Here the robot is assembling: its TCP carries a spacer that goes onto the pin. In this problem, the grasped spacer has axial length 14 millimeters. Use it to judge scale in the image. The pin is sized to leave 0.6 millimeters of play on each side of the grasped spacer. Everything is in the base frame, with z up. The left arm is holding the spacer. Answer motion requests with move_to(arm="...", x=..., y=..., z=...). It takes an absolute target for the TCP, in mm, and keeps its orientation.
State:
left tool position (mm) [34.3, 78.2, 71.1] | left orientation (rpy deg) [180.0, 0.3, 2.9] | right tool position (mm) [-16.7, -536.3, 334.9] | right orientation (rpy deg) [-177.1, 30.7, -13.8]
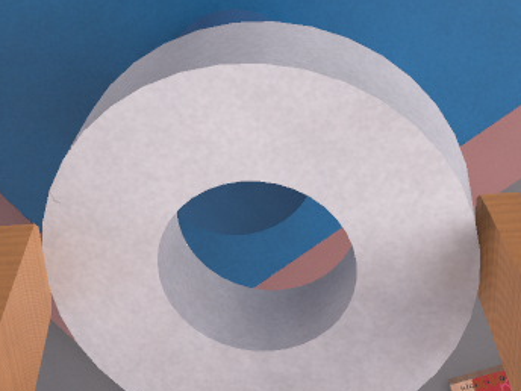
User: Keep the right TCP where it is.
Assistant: move_to(arm="right", x=-16.7, y=-536.3, z=334.9)

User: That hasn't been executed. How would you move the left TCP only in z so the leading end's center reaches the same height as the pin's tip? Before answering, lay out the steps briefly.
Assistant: Now at [34.3, 78.2, 71.1]
Move by [0.0, 0.0, -13.2]
x: 34.3 + 0.0 = 34.3
y: 78.2 + 0.0 = 78.2
z: 71.1 - 13.2 = 57.9
Final answer: move_to(arm="left", x=34.3, y=78.2, z=57.9)

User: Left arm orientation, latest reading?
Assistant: [180.0, 0.3, 2.9]
